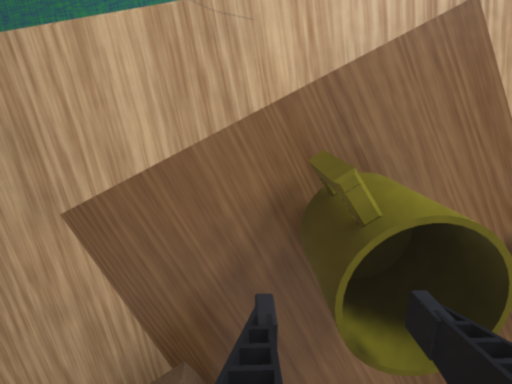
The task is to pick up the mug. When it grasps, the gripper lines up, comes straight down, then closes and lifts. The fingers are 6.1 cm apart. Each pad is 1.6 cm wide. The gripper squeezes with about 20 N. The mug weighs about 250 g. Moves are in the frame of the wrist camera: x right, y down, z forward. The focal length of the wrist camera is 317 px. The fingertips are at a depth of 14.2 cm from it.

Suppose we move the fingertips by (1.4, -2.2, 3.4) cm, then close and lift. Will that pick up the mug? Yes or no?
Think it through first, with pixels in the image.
Open fingertips: (294, 248) and (402, 247)
Their height above the table: 6.0 cm
Way in: clear.
The fingers overlap it by 3.2 cm from their tips.
Width at the pads: 0.9 cm
Once gripped, the pads press on it head-on.
Weight: about 250 g
Center of mass: (374, 244), 3.7 cm horizontally from the middle of where it's gripped
The pads can hold that.
Answer: Yes

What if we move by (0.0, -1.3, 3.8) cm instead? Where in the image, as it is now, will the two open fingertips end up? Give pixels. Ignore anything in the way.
(269, 263) and (375, 261)

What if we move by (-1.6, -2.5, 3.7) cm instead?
(239, 243) and (347, 242)

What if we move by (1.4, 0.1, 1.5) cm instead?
(299, 301) and (420, 299)
